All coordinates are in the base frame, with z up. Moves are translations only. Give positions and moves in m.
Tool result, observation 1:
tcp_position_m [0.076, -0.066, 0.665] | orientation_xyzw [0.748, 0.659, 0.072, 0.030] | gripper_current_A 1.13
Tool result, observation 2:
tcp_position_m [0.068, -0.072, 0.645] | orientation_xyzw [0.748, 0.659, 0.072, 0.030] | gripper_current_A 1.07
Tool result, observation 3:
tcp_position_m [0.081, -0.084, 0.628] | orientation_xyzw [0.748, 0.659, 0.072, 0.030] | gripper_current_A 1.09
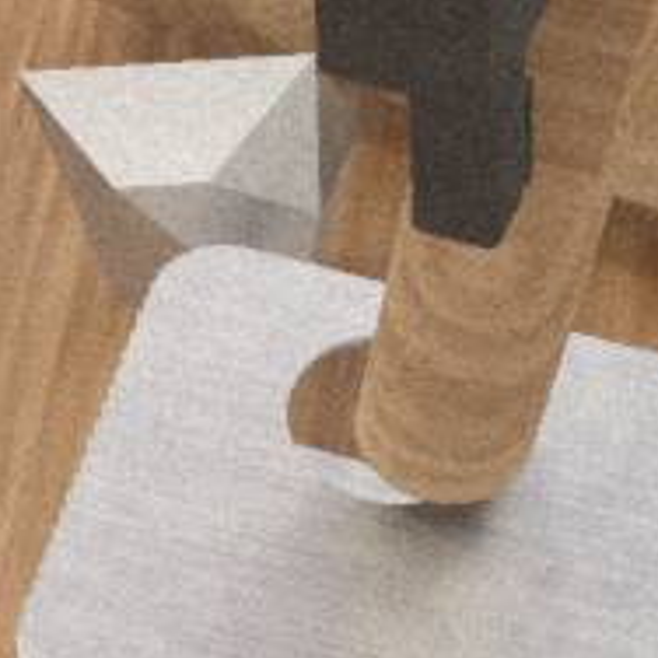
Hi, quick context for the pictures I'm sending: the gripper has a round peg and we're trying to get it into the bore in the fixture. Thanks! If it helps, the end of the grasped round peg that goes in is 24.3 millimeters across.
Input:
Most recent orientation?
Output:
[0.748, 0.659, 0.072, 0.030]
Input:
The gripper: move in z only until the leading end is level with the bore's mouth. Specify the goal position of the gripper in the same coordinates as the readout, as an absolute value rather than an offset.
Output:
[0.081, -0.084, 0.623]
